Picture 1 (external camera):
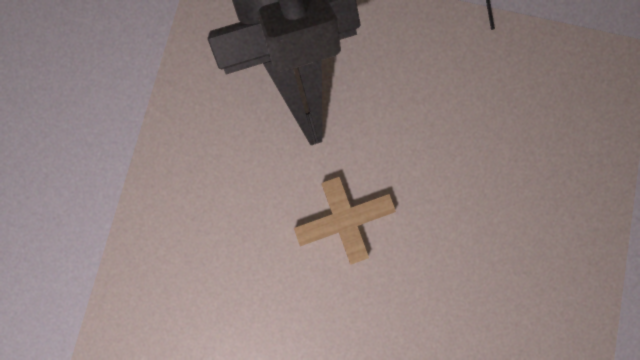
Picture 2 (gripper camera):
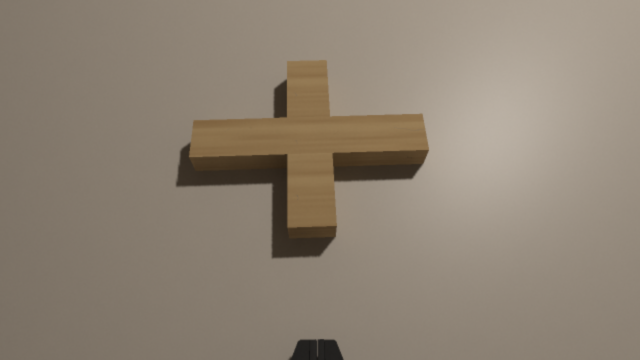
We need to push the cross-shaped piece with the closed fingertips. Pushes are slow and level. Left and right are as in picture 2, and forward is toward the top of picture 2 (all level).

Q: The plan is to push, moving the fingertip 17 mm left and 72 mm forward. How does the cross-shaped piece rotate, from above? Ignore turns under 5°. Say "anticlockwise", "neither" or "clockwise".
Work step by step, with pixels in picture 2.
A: The push goes from (317, 344) to (276, 161).
In picture 2, it goes mostly up.
The center of mass is at (309, 142).
The push's line passes left of the center of mass.
Pushing up, left of the center of mass, turns it clockwise.
Answer: clockwise
